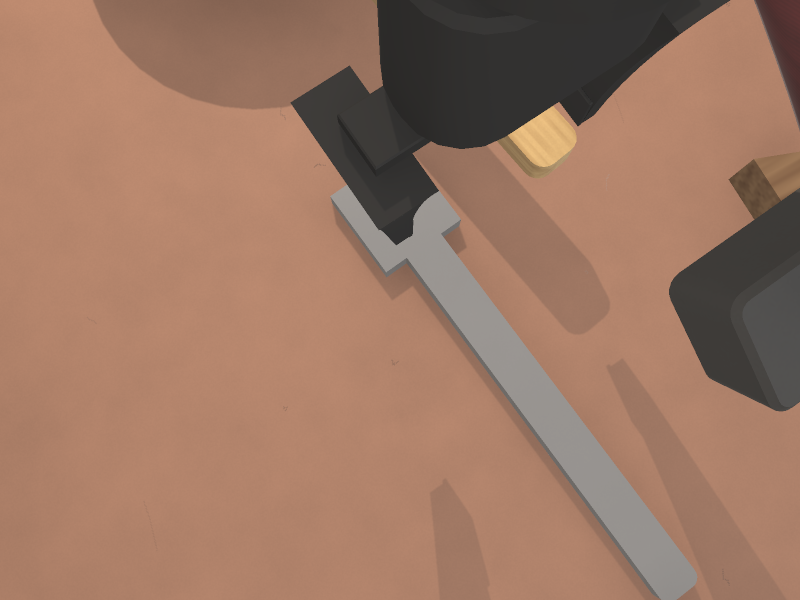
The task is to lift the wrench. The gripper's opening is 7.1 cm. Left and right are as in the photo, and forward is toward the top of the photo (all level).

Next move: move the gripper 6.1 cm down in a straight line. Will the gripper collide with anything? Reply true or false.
true
